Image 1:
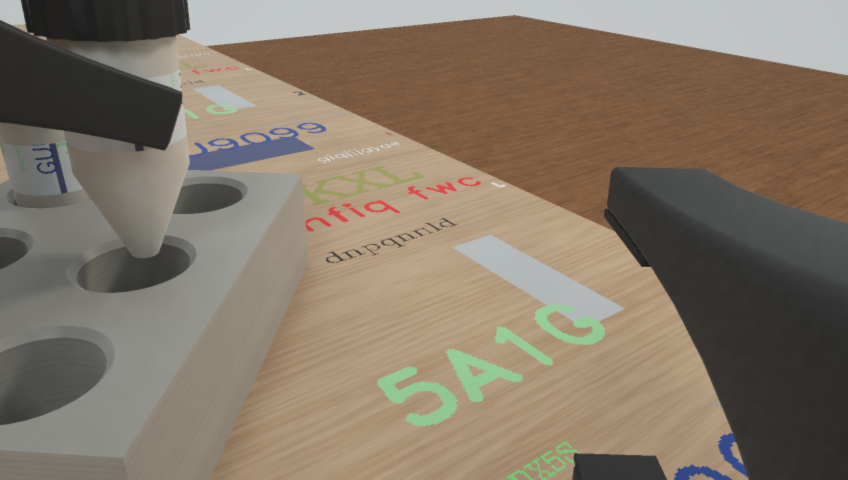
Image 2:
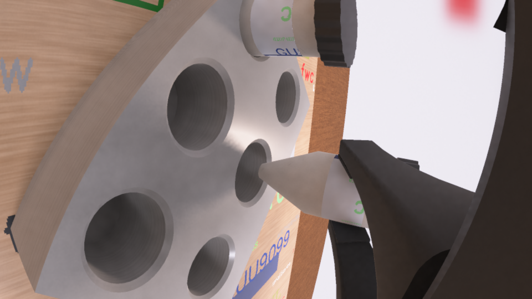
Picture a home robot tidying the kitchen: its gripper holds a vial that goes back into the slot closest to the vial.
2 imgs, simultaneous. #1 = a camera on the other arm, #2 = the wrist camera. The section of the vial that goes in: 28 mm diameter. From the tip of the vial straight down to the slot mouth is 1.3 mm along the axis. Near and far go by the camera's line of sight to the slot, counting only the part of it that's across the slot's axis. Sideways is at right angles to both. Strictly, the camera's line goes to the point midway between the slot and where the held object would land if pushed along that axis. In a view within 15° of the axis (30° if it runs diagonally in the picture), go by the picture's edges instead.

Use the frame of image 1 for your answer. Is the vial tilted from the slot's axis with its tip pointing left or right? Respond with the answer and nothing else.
Left

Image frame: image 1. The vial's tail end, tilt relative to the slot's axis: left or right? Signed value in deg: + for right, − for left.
2

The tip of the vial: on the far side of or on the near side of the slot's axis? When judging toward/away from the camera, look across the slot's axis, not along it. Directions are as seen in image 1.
Far side

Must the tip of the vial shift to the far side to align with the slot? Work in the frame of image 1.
No
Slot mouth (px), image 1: x=133, y=261
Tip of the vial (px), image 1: x=145, y=252
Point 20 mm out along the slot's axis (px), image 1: x=119, y=193
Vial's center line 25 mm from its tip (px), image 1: x=132, y=166
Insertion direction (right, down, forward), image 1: [-0.01, 0.89, 0.45]
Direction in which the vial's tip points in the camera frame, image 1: [-0.05, 0.90, 0.44]
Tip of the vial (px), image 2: x=261, y=170
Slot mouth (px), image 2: x=255, y=173
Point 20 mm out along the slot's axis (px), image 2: x=295, y=183
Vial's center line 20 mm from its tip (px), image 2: x=301, y=179
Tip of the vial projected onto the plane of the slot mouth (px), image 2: x=259, y=170
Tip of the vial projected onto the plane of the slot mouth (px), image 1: x=146, y=256
